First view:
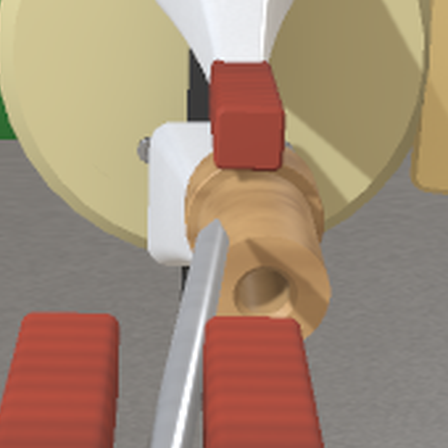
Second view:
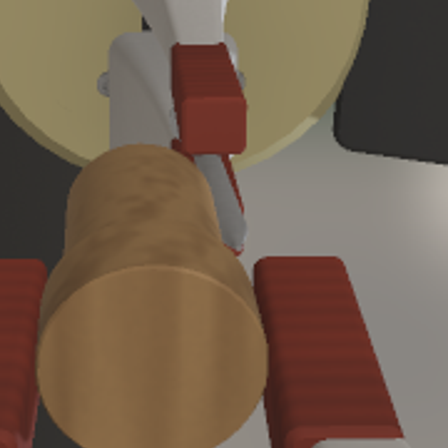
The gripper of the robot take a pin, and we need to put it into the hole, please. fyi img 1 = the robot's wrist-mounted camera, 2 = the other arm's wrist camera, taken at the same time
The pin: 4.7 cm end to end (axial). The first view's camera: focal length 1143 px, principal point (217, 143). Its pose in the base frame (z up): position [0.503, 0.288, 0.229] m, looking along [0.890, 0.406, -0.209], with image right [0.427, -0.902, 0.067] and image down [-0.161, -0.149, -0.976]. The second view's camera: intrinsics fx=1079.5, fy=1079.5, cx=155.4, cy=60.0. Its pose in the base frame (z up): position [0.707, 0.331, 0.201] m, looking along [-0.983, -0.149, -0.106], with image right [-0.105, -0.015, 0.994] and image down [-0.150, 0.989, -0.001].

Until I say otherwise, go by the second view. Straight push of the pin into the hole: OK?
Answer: Not yet. Tilt the pin's rear end 7° towards the camera, pivoting on its tip. Shift the pin 8.5 mm left and 6.9 mm towards the camera. Then push it straight in.
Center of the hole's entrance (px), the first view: (265, 295)
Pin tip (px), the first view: (217, 220)
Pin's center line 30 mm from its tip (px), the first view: (181, 390)
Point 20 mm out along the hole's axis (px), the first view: (281, 404)
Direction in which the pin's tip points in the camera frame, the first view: [0.09, -0.36, 0.93]
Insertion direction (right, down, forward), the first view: [-0.03, -0.35, 0.93]
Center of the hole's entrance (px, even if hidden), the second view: (140, 211)
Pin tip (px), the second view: (238, 248)
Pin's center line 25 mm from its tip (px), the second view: (210, 168)
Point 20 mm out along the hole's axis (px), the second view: (133, 127)
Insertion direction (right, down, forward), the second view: [0.05, 0.32, -0.94]
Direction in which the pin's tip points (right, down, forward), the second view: [0.06, 0.21, -0.98]
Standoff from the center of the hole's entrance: 2.4 mm
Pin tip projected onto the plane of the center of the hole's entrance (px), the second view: (241, 261)
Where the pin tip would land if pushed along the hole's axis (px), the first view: (216, 210)

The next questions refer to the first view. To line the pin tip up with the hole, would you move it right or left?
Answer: Right

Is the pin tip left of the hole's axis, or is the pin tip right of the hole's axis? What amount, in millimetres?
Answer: Left, 4.0 mm
